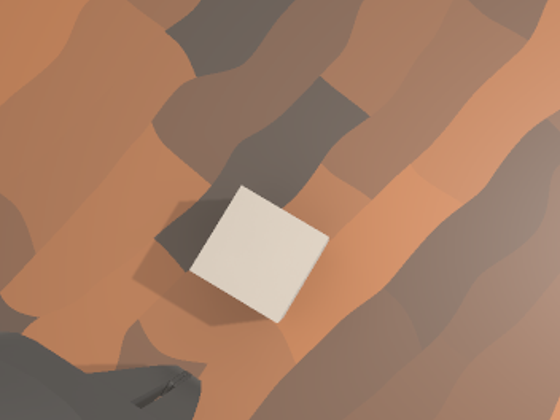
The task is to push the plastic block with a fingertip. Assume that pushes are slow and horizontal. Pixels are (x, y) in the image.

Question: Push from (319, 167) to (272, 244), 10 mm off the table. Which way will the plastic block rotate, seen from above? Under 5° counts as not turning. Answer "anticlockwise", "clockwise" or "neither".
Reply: neither

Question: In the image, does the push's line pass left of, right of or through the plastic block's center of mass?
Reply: Through it

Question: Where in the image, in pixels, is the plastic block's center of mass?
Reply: (263, 255)
